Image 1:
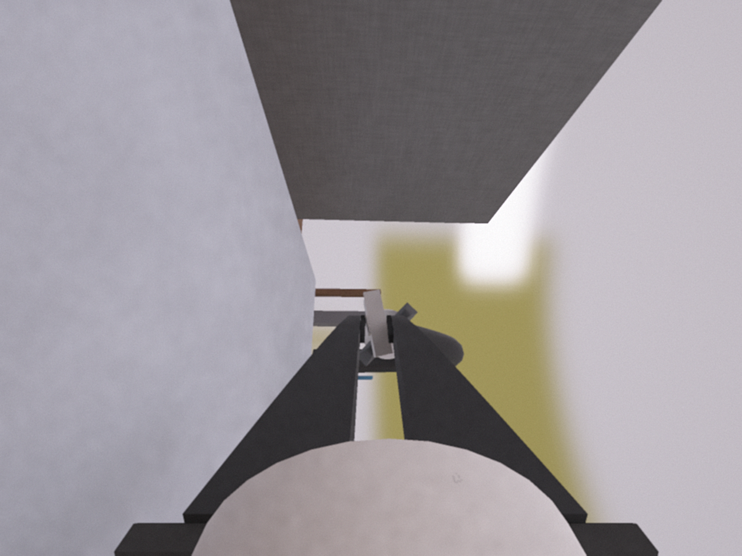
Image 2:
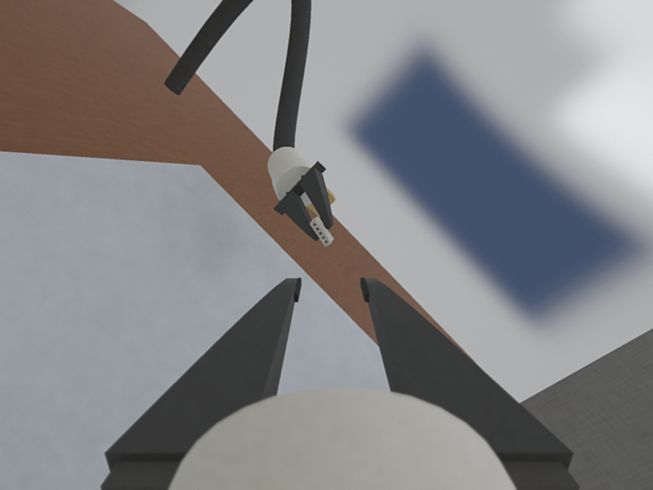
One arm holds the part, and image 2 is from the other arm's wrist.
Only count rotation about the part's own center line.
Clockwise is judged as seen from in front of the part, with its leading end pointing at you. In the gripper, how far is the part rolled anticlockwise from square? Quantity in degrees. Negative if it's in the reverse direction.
-11
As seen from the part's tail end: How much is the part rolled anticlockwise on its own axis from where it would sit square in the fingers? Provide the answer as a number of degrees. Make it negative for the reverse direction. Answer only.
11
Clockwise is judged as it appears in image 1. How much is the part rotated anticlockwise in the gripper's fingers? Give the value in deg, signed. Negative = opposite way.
11
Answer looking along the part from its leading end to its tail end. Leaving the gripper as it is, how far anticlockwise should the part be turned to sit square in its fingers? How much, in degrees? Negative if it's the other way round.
11
